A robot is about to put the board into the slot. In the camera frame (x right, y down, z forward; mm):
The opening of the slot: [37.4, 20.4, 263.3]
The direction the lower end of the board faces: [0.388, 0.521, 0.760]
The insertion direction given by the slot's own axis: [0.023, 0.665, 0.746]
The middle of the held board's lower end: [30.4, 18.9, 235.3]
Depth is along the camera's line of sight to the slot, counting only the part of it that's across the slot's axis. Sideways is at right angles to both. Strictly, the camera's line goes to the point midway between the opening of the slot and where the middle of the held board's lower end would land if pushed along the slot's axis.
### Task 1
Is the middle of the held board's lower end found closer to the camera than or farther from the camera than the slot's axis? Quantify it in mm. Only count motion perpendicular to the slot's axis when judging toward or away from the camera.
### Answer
18.5 mm closer
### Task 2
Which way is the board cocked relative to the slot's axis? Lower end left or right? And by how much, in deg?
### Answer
19.7 degrees right
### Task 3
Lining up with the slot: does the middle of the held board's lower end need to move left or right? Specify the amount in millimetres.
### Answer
3.0 mm right
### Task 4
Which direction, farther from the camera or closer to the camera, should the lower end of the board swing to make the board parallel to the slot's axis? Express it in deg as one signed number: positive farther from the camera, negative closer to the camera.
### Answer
-11.3
